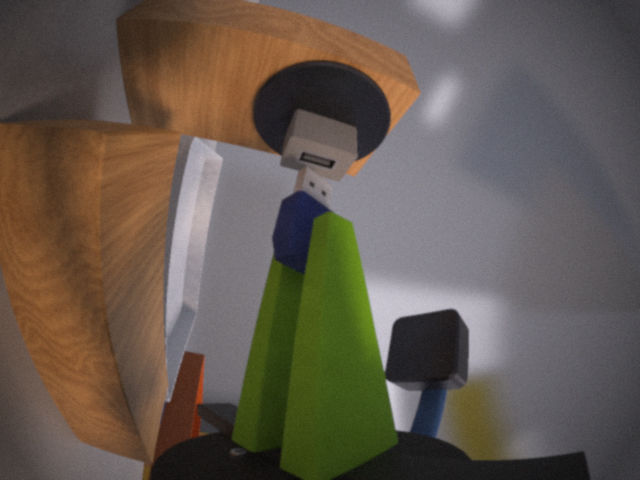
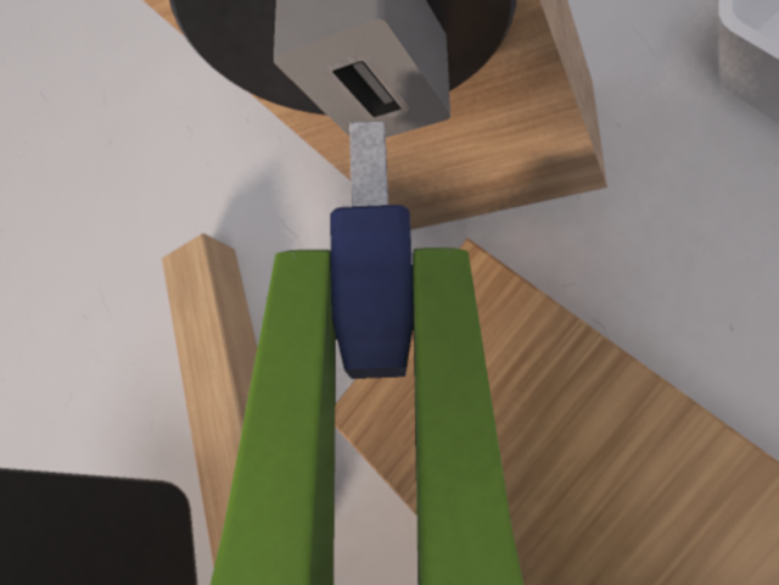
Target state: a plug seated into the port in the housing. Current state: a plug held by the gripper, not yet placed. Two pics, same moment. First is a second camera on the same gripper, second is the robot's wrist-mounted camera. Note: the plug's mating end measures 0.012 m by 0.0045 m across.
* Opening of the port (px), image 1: [317, 160]
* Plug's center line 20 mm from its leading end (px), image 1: [305, 229]
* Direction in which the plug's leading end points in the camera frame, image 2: [-0.04, -0.97, 0.23]
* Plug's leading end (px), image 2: [369, 141]
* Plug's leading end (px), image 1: [315, 178]
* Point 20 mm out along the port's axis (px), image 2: [369, 221]
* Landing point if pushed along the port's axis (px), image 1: [317, 160]
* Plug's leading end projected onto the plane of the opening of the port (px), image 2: [368, 91]
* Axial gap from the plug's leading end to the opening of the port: 8.1 mm
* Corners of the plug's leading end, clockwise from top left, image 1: [297, 171], [307, 165], [332, 185], [323, 190]
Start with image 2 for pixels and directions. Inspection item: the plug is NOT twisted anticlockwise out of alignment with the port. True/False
True
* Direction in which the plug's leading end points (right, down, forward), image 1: [0.14, -0.87, 0.48]
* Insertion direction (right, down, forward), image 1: [0.06, -0.90, 0.43]
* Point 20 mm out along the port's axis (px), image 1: [313, 208]
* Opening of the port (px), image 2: [368, 90]
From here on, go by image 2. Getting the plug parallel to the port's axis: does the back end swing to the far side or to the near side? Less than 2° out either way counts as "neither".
Near side
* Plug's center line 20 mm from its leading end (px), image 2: [373, 285]
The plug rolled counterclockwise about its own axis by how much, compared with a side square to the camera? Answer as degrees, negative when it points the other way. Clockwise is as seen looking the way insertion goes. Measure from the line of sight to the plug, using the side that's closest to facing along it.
+2
